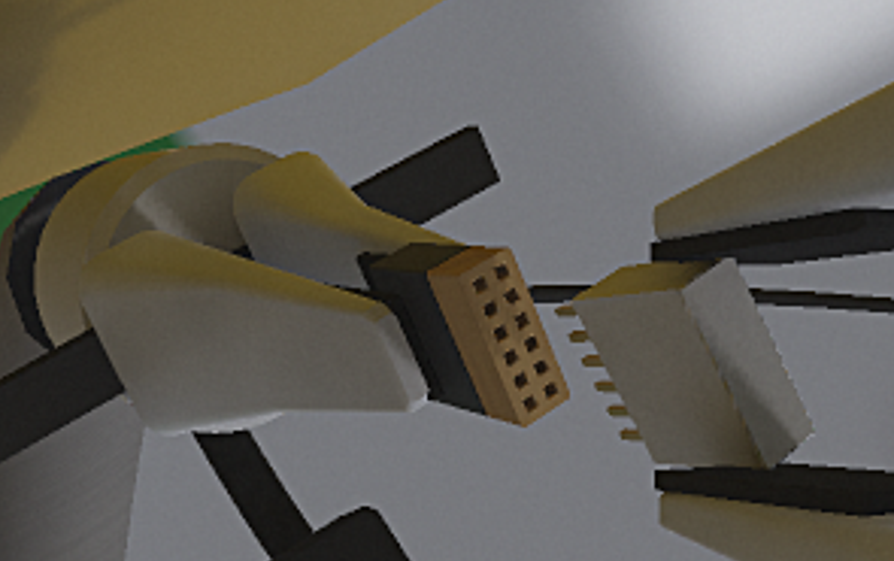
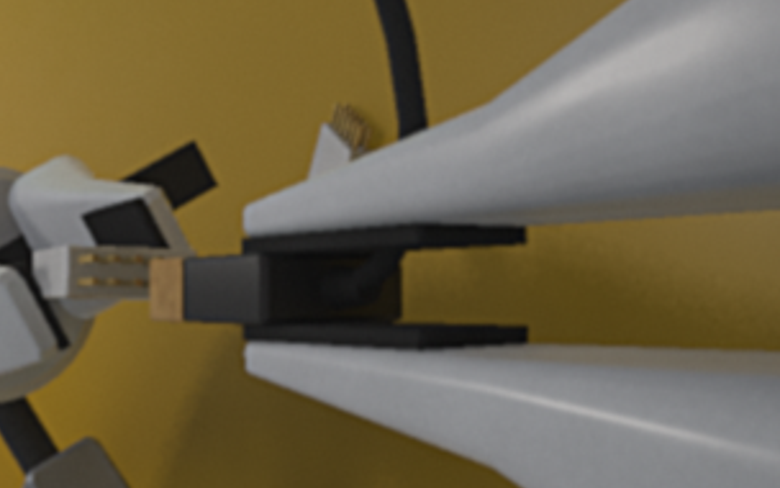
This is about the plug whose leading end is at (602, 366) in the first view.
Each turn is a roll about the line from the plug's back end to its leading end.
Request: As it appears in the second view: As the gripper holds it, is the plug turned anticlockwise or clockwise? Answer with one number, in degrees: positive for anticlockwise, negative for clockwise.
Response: -30
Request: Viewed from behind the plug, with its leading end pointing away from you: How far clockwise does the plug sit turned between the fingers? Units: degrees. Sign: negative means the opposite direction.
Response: -30
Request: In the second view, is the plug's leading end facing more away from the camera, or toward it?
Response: Toward
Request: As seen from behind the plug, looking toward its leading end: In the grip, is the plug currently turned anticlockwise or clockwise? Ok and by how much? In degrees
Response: 30° anticlockwise
